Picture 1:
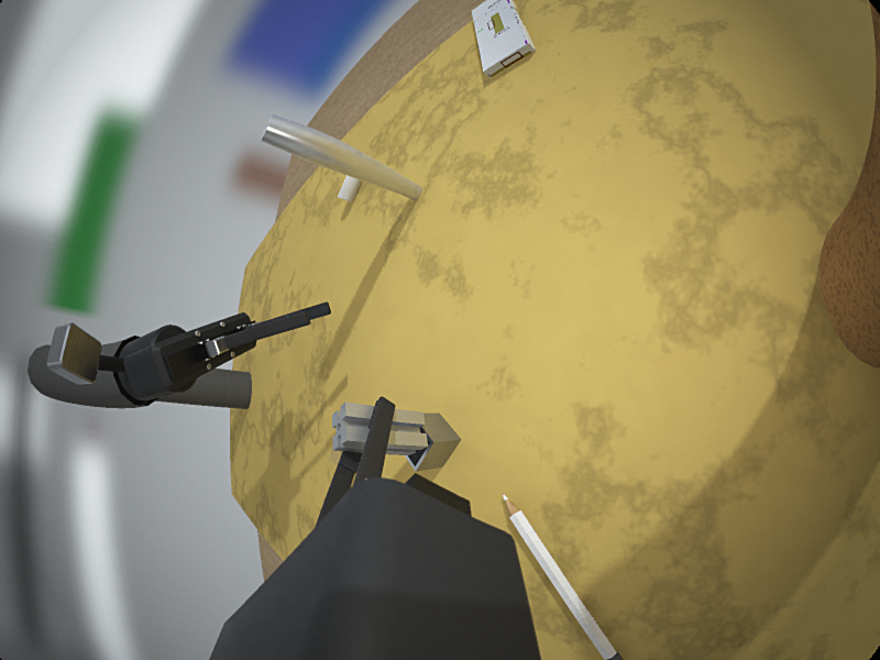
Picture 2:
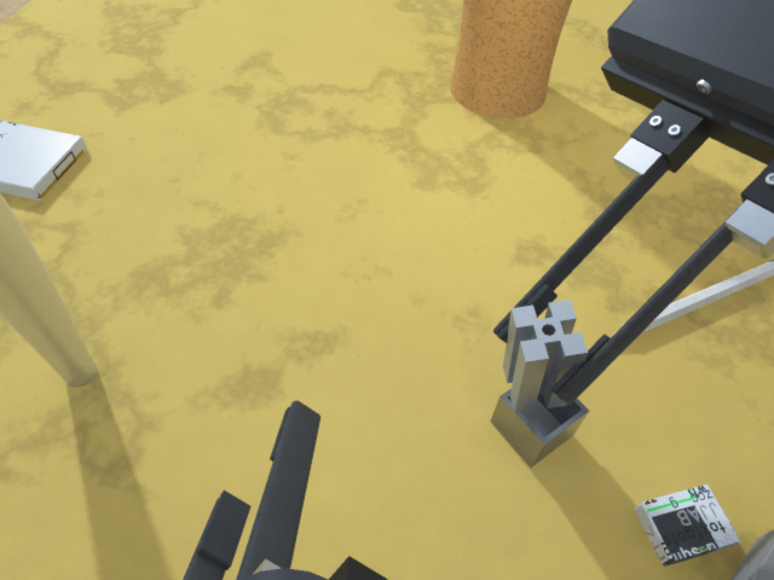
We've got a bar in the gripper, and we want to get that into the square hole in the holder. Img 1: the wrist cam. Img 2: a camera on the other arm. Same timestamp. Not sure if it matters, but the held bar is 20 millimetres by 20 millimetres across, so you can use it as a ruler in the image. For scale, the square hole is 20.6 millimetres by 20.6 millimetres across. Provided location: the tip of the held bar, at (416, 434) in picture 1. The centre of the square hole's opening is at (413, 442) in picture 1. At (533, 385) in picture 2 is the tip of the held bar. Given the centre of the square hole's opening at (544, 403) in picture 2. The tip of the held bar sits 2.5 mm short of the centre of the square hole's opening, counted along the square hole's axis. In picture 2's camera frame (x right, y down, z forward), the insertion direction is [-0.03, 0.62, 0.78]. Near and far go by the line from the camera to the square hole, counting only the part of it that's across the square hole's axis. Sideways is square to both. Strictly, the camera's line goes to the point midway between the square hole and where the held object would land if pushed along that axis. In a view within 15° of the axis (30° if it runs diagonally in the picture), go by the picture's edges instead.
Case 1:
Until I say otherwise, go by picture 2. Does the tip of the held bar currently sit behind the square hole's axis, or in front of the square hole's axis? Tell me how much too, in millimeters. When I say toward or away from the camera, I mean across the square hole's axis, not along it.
Behind, 3.4 mm
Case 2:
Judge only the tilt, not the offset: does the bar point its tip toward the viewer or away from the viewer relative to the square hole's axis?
Away
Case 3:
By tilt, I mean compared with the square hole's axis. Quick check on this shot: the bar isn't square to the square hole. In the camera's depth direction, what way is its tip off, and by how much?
Away from the camera, 9°
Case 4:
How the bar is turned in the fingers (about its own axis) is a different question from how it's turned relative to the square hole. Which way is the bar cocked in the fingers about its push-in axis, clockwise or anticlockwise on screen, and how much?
clockwise, 26°
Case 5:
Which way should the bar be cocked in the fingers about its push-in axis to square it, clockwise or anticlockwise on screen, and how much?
anticlockwise, 26°
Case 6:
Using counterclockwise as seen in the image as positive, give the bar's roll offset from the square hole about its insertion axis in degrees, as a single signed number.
-29
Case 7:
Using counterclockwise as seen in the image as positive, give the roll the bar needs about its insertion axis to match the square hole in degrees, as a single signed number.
29
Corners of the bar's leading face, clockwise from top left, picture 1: (405, 423), (423, 412), (428, 446), (408, 455)
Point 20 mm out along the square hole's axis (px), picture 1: (385, 444)
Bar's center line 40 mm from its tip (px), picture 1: (350, 428)
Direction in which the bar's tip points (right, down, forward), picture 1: [0.81, 0.23, 0.54]
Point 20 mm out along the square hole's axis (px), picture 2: (557, 377)
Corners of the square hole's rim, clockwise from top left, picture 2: (507, 397), (544, 371), (582, 409), (544, 437)
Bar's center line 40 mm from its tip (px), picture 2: (546, 338)
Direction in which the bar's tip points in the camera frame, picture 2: [0.10, 0.53, 0.84]
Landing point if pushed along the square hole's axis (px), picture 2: (532, 388)
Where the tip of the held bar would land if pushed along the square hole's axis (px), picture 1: (419, 434)
